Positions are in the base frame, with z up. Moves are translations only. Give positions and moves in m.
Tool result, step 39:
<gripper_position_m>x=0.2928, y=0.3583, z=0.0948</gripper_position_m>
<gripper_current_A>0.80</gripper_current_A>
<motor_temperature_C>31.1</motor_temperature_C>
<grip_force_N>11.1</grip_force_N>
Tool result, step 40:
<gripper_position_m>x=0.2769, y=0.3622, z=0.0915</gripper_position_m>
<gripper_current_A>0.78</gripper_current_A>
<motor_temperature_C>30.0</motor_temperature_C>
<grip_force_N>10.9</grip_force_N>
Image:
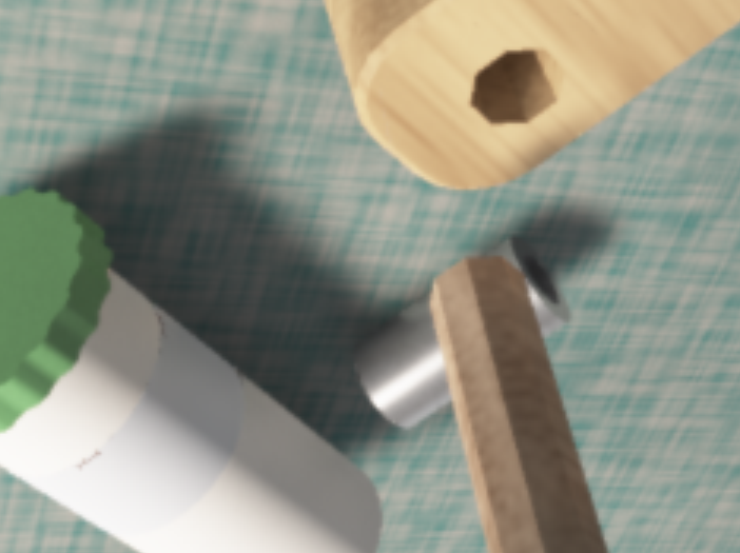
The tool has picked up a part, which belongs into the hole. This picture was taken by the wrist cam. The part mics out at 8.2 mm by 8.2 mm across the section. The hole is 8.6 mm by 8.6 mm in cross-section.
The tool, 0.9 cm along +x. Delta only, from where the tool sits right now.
x=0.0090, y=0.0000, z=0.0000
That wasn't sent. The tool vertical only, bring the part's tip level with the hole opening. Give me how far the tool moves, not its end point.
x=0.0000, y=0.0000, z=-0.0110
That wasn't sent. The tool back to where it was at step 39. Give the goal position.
x=0.2928, y=0.3583, z=0.0948
